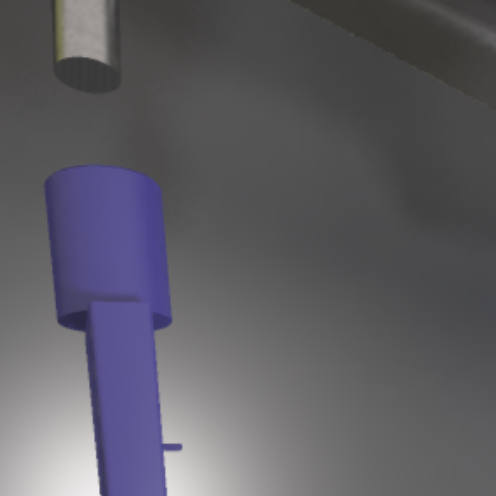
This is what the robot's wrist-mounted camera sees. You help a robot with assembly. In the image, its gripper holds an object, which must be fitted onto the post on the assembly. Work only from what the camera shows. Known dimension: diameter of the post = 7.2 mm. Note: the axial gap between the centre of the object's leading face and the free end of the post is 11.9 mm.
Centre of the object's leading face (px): (103, 187)
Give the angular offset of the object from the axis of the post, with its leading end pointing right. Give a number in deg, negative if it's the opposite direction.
-3.8
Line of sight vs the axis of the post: 62.4 deg
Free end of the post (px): (87, 75)
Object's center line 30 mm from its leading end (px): (127, 454)
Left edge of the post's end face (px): (53, 70)
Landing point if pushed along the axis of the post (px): (101, 77)
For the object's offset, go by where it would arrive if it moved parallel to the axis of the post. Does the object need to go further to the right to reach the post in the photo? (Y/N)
N
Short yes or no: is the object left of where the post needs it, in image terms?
No
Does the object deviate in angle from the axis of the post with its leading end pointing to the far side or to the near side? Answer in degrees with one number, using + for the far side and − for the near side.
-0.8
